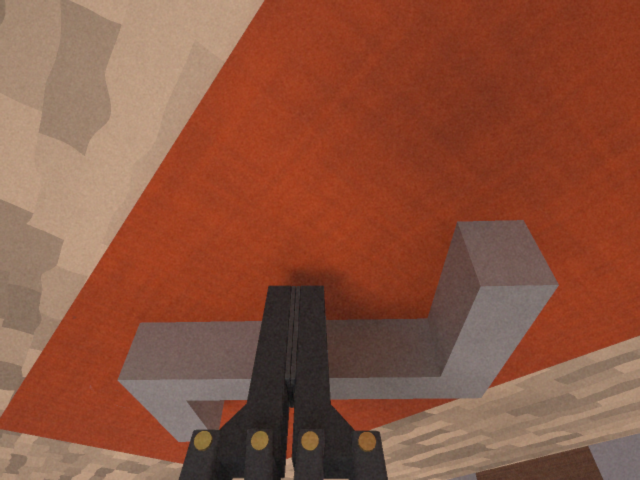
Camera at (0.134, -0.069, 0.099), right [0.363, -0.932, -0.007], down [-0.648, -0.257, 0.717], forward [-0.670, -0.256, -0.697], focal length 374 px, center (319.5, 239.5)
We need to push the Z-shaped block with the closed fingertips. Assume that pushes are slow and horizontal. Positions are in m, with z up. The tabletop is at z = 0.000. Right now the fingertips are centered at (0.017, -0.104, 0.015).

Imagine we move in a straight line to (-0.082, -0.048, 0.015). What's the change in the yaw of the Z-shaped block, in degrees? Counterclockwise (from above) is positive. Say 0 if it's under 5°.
17

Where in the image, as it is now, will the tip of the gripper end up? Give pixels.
(137, 380)

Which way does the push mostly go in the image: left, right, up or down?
left

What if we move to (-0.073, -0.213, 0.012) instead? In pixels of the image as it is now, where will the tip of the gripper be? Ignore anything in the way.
(414, 412)
